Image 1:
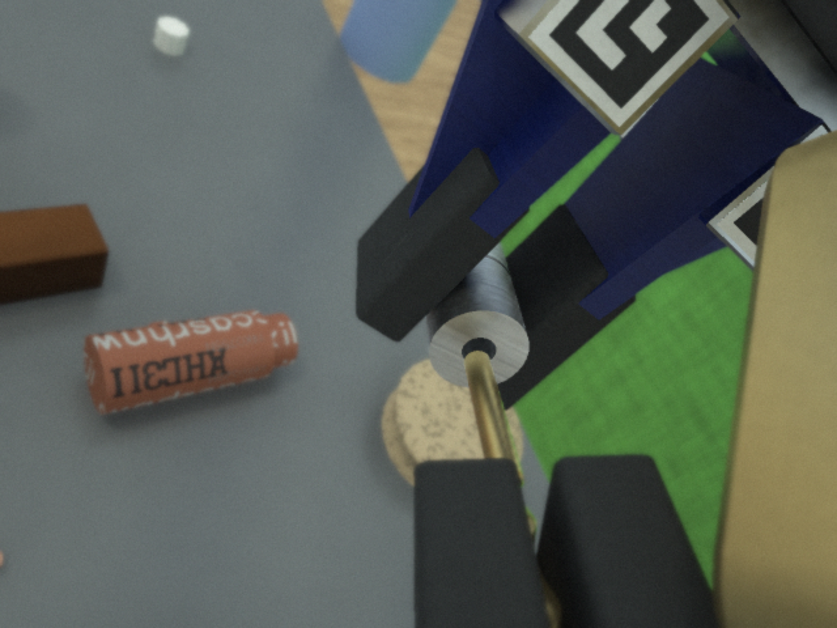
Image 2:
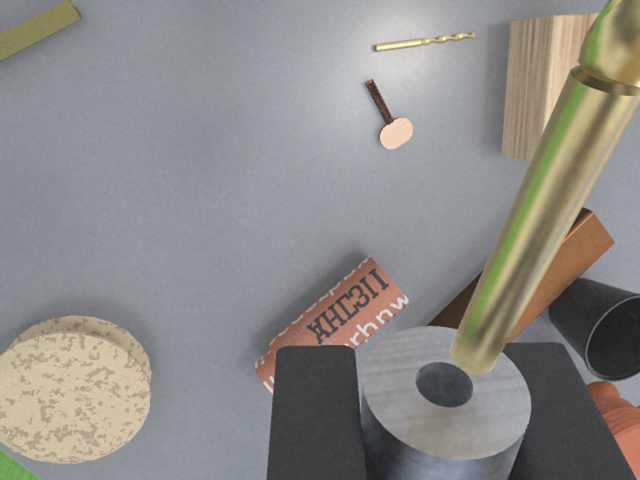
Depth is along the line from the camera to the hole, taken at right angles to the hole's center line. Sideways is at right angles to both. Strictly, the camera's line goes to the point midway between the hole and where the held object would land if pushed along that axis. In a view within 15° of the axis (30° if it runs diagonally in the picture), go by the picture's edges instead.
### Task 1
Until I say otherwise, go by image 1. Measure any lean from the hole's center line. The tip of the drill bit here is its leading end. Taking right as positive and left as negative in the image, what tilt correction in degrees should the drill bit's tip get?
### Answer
2.5°

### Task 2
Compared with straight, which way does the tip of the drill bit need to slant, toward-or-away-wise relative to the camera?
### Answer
Toward the camera

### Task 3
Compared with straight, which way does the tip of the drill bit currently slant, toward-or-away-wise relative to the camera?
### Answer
Away from the camera

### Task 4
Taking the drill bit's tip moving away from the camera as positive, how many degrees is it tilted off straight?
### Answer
9.0°

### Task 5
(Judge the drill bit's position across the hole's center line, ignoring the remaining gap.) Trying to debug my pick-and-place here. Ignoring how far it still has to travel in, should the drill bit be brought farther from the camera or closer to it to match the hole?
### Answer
Farther
